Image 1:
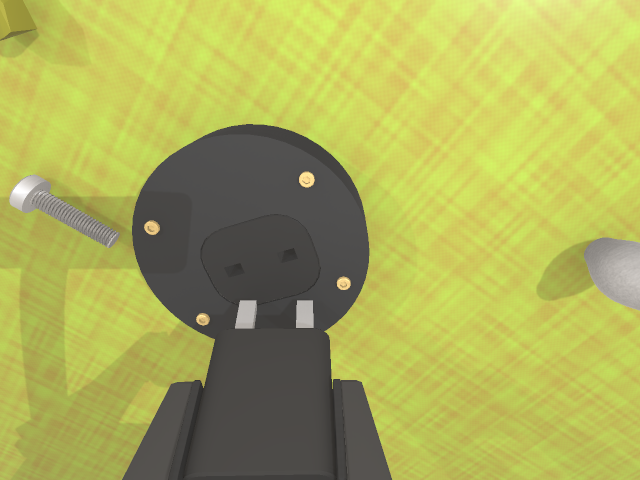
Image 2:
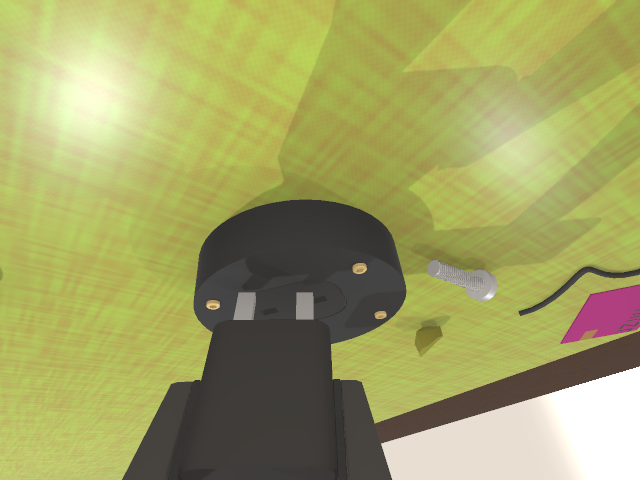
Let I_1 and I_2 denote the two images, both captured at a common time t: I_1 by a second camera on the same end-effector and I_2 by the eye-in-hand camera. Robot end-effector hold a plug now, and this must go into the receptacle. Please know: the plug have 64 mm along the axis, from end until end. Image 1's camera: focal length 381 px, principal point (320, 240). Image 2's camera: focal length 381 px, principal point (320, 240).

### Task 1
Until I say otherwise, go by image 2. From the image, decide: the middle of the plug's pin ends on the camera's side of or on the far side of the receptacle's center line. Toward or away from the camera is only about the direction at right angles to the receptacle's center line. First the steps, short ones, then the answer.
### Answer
Image 2: tip at (276, 295), receptacle at (293, 305)
Image 1: tip at (277, 303), receptacle at (260, 263)
Let g be the gap along the axis, d the offset away from image 2's camera, and s the offset to the right in image 2
s ≈ -6.7 mm
In image 2 it looks -4.5 mm out along the axis: 0.89 g + 0.46 d + 0.01 s = -4.5
In image 1 it looks 12.2 mm out along the axis: 0.51 g - 0.81 d + 0.29 s = 12.2
Solving: g = 3.1 mm, d = -15.5 mm
Final answer: Camera's side
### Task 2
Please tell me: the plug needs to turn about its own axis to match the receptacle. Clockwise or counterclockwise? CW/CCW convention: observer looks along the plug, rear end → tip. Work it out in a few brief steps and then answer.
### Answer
Across its tip, its midline runs from (239, 295) to (313, 295)
Matched to the receptacle, that would run from (242, 303) to (311, 286)
So it's rolled about 20° clockwise
Final answer: Counterclockwise
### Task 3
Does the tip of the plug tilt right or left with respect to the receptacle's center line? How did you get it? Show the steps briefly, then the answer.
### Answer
Tip at (276, 295)
50 mm back along its center line: (264, 426)
If it were straight, that would be at (280, 439)
The difference has a component of 13.7 px left
At about 3.43 px/mm, that's 13.7 / 3.43 = 4.0 mm
Its rear end leans asin(4.0 / 50) = 5° that way, so its tip points right
Final answer: Right
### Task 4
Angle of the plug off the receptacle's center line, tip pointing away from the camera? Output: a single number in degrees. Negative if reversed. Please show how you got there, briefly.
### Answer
If it were straight, the plug would be seen about 61° from end-on
It's seen about 47° from end-on
Its rear end leans 61 - 47 = 14° towards the camera, so its tip points away from the camera
Final answer: 14
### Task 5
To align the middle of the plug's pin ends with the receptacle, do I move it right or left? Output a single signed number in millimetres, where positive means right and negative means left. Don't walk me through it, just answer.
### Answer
6.7
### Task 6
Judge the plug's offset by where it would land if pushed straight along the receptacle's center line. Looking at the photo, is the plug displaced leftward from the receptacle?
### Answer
Yes
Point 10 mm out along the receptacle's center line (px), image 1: (255, 276)
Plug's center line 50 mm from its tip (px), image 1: (265, 433)
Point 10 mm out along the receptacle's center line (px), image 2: (294, 327)
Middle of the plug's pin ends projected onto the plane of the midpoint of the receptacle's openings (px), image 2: (276, 288)
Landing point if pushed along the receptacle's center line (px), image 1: (278, 298)
